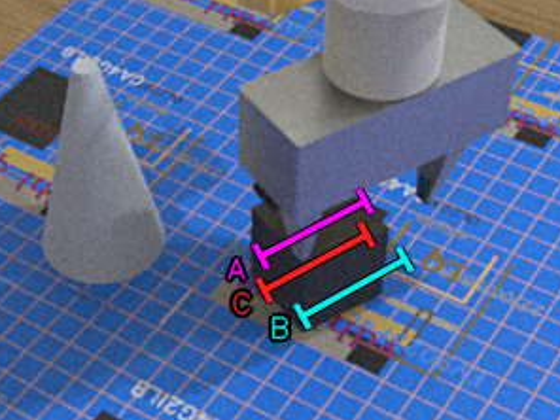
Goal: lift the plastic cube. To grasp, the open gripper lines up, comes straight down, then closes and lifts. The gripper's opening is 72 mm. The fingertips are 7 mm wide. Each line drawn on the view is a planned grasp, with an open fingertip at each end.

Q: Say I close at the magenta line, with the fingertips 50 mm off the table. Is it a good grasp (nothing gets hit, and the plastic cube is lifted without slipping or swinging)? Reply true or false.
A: true
